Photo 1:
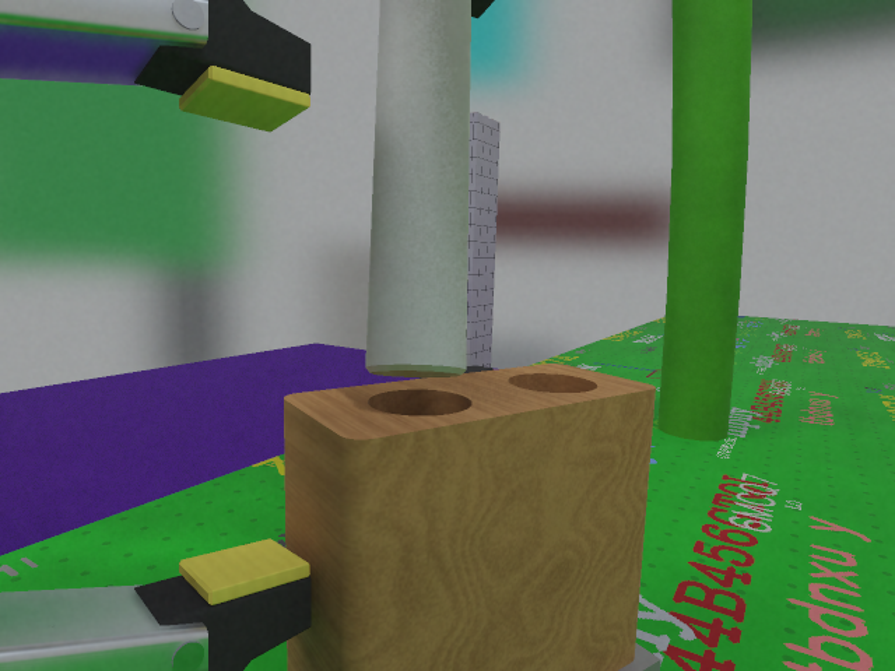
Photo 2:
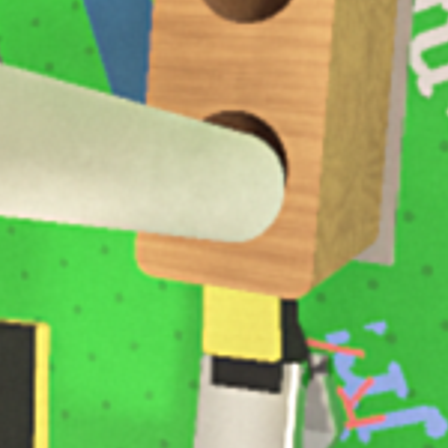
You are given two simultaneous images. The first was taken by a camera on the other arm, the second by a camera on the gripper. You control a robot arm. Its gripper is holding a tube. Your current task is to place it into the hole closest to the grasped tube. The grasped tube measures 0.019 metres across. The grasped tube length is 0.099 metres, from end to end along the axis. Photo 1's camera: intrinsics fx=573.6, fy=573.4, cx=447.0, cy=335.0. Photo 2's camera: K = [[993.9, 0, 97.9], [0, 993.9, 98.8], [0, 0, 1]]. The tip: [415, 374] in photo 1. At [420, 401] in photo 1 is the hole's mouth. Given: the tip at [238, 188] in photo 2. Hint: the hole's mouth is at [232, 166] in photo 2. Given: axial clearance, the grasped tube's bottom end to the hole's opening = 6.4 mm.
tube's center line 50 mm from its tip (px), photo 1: [422, 126]
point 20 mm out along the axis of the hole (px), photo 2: [195, 173]
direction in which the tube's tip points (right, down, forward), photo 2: [0.61, 0.17, 0.77]
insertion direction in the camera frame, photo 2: [0.43, 0.00, 0.90]
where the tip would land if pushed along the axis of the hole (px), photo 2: [248, 185]
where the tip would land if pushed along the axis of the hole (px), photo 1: [415, 407]
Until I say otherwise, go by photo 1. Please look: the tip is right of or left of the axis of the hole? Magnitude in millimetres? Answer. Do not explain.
left, 1 mm
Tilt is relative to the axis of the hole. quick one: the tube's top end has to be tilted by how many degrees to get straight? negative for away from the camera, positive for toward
+16.1°
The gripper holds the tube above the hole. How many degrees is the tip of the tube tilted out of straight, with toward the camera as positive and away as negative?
+16.1°
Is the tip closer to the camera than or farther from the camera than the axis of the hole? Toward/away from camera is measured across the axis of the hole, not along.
closer
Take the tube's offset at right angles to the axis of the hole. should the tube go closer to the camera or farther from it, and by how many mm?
farther from the camera, 4 mm
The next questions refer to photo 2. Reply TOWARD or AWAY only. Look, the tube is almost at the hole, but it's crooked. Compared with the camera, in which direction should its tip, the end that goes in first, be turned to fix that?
AWAY
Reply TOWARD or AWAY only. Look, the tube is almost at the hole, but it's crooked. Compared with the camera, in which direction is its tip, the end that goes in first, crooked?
TOWARD
